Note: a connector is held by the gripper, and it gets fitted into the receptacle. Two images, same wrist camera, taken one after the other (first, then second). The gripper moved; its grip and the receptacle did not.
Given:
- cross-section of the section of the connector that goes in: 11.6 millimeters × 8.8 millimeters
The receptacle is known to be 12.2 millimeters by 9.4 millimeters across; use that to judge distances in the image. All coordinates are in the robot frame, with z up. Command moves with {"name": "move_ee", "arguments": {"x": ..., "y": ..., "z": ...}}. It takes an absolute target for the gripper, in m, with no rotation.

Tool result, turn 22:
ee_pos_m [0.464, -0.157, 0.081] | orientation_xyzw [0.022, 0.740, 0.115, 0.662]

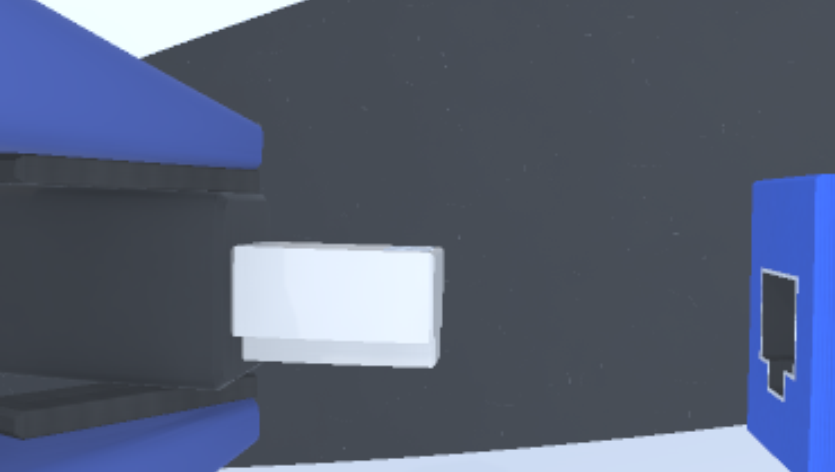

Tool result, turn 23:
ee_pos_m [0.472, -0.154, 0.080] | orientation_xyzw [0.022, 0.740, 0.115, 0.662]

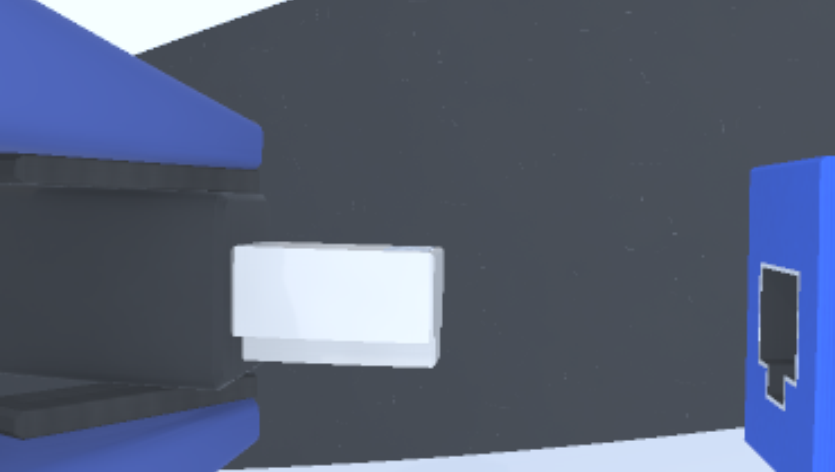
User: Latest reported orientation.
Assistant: [0.022, 0.740, 0.115, 0.662]
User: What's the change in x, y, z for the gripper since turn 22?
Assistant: [0.008, 0.003, -0.001]
